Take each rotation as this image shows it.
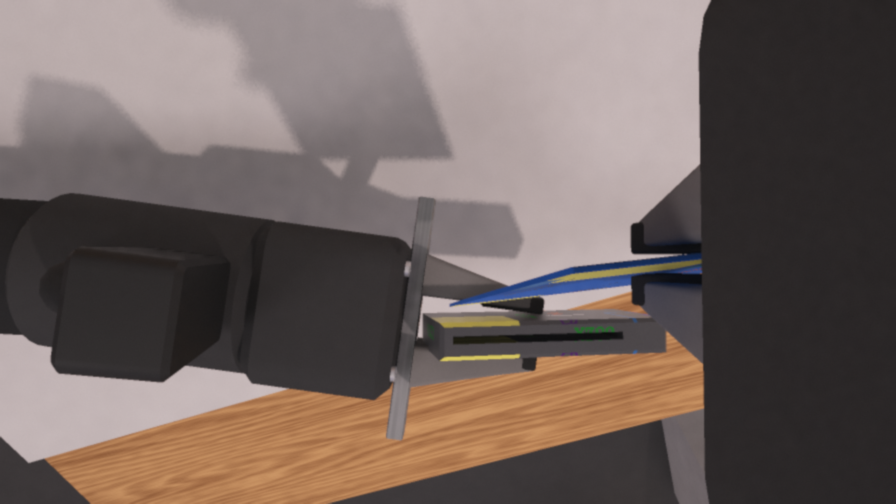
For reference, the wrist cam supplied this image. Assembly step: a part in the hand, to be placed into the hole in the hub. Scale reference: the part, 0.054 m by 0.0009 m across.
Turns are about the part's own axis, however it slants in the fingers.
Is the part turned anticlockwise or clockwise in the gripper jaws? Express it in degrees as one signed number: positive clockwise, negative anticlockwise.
-6
